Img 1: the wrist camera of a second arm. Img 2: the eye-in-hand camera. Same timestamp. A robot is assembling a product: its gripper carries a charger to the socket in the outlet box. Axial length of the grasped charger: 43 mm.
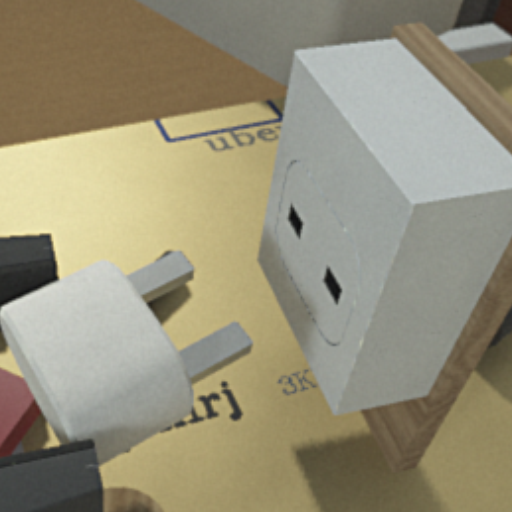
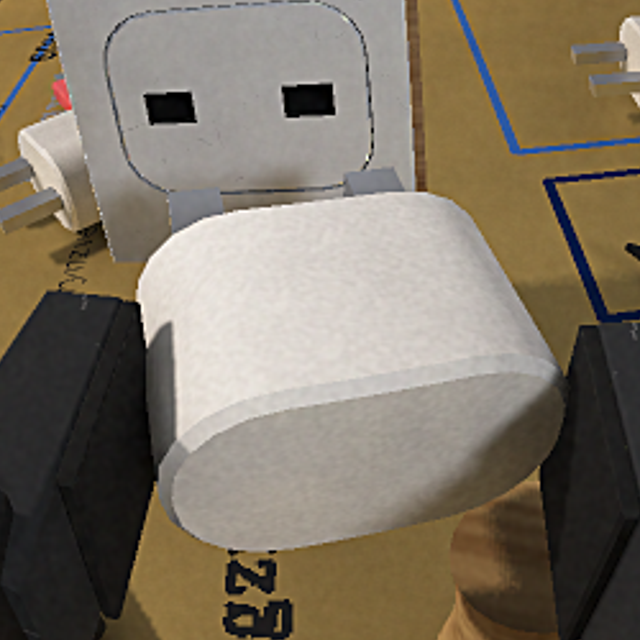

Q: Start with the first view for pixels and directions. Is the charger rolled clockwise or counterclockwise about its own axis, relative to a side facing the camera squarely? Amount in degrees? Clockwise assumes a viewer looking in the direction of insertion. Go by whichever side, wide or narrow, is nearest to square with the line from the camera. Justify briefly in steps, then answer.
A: Across its tip, its midline runs from [180, 254] to [253, 346]
Square to the camera, that would run from [185, 241] to [245, 356]
So it's rolled about 27° counterclockwise
Final answer: 27° counterclockwise
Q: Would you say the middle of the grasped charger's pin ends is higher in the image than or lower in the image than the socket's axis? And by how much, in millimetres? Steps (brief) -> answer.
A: Tip at [215, 298], socket at [313, 251]
Gap along the axis ≈ 27.8 mm
Pushed straight in, it lands at [332, 277]
Its miss has a component of 28.5 px down in the image
Scale that way ≈ 4.32 px/mm
Offset = 28.5 / 4.32 = 6.6 mm
Final answer: 6.6 mm lower
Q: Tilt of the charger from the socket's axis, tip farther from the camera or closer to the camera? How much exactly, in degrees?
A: 8° farther
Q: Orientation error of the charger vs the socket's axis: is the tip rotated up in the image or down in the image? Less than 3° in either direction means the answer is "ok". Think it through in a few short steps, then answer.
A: Tip at [215, 298]
30 mm back along its center line: [94, 360]
If it were straight, that would be at [80, 322]
The difference has a component of 39.4 px down in the image
At about 4.81 px/mm, that's 39.4 / 4.81 = 8.2 mm
Its tail end leans asin(8.2 / 30) = 16° that way, so its tip points up in the image
Final answer: up
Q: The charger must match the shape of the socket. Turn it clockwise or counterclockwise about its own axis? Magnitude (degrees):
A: 7° counterclockwise
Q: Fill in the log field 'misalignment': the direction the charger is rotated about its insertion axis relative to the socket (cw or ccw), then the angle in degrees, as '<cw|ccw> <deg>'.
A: cw 7
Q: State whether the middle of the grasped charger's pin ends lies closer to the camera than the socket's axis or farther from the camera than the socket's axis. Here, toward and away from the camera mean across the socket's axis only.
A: closer
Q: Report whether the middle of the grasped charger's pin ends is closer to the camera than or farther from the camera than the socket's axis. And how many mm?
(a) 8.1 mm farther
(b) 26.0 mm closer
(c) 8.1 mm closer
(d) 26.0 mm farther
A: c
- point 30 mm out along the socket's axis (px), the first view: [191, 272]
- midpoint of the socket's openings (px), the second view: [238, 104]
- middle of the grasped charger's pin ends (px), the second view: [281, 190]
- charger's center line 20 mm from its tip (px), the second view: [317, 298]
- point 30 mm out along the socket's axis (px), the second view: [201, 215]
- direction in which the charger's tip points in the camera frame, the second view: [-0.24, -0.50, 0.83]
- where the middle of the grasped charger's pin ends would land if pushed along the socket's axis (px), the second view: [302, 90]
